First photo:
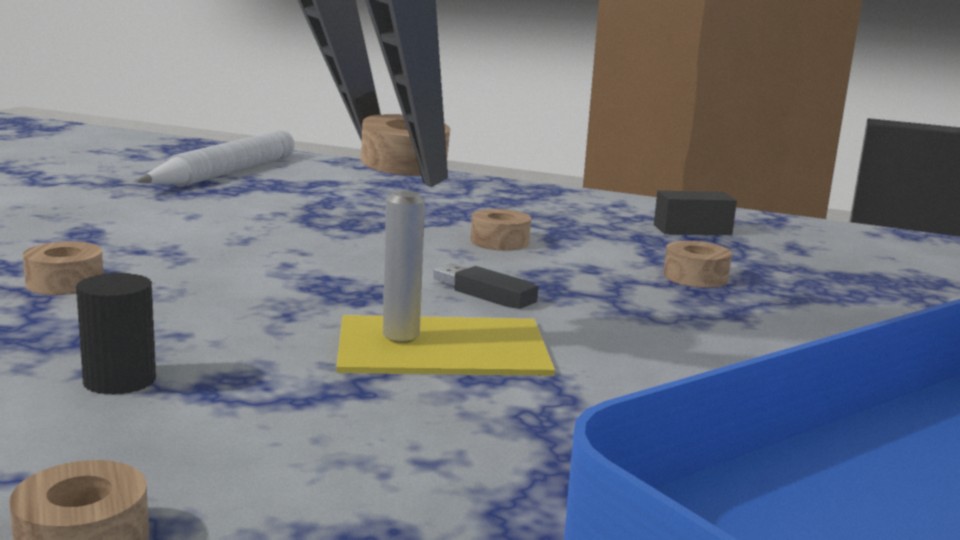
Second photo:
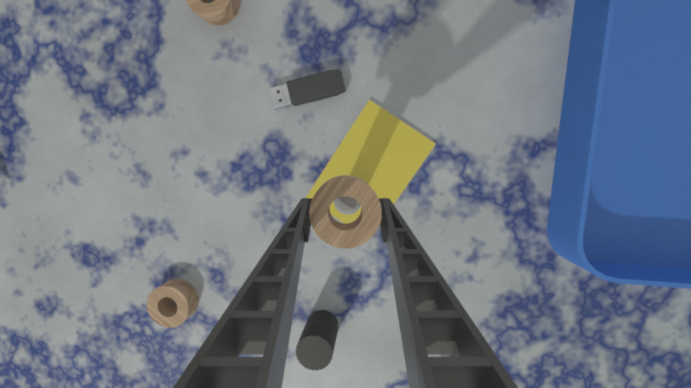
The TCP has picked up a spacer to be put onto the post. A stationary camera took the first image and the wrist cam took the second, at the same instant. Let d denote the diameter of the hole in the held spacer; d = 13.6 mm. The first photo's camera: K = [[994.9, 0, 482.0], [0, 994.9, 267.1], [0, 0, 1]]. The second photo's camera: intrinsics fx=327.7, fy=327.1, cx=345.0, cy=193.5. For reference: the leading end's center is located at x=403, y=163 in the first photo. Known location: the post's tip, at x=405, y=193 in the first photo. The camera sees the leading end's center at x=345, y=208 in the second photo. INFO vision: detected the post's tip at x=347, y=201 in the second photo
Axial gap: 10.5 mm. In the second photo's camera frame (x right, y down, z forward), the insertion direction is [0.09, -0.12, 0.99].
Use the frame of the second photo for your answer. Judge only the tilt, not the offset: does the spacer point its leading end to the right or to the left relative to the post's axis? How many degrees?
Left, 5°
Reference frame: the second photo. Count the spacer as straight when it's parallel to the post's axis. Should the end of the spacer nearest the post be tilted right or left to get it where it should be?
right
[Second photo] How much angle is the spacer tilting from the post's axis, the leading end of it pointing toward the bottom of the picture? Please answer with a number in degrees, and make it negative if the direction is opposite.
0
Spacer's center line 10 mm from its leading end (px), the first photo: x=406, y=133
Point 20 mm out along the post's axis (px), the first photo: x=407, y=134
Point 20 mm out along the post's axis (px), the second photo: x=343, y=208
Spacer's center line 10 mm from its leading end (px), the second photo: x=345, y=212
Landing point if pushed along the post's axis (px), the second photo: x=347, y=204
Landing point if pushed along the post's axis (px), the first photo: x=402, y=194
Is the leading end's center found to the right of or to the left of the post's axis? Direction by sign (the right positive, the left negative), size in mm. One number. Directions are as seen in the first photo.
-1.0
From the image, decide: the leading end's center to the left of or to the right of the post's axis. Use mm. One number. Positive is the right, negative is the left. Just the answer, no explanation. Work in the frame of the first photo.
-1.0
